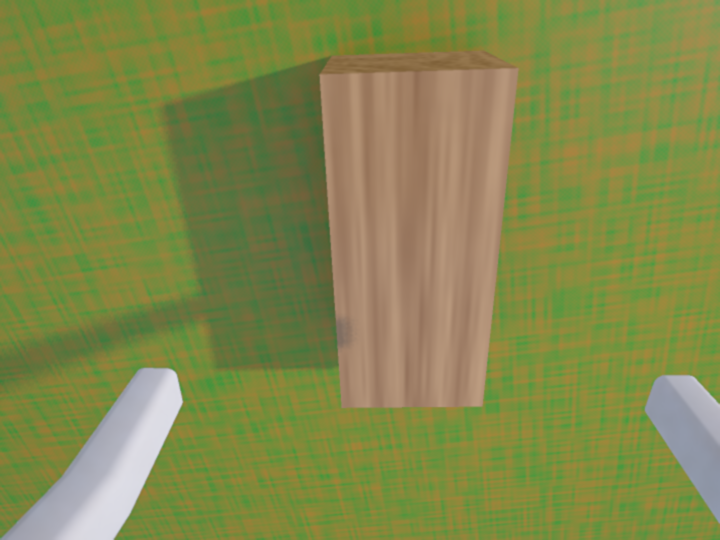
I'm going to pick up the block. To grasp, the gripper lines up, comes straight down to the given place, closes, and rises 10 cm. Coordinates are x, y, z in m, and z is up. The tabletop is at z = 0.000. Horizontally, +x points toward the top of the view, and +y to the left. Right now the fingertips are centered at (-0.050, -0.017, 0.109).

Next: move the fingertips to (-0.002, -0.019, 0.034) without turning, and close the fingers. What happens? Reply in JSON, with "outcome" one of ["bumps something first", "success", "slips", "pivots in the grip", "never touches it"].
{"outcome": "success"}
